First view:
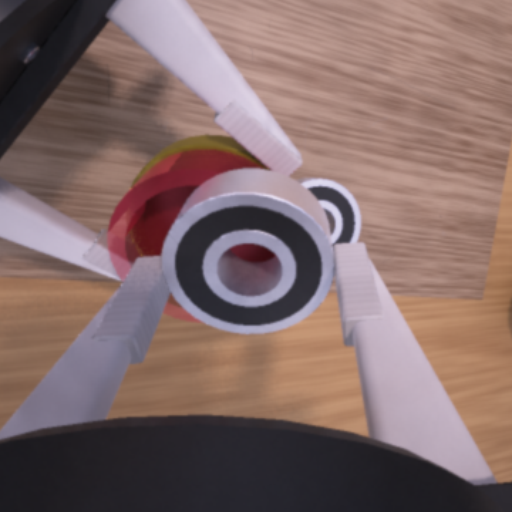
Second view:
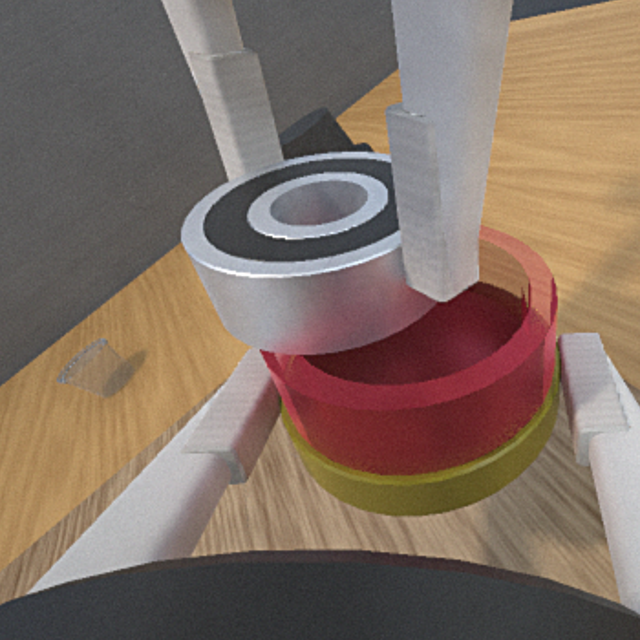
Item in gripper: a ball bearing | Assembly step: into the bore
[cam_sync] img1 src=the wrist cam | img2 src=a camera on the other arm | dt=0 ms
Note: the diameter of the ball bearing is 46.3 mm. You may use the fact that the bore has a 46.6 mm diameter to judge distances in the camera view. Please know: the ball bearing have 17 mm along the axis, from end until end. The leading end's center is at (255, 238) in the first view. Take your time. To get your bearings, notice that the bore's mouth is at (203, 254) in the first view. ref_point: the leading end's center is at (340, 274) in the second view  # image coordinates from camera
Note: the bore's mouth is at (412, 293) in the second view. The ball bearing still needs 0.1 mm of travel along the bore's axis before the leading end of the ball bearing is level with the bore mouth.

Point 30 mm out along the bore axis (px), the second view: (385, 145)
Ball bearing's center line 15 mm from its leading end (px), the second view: (322, 209)
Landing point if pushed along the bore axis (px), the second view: (340, 274)
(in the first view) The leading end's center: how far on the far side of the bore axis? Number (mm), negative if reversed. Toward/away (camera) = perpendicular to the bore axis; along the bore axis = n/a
-10
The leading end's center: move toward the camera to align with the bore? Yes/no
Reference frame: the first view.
No
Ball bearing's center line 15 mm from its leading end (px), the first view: (250, 267)
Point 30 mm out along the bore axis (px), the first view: (178, 321)
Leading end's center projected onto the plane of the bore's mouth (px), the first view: (255, 238)
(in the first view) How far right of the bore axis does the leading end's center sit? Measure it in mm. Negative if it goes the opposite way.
14
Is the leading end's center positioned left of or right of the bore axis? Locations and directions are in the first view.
Right
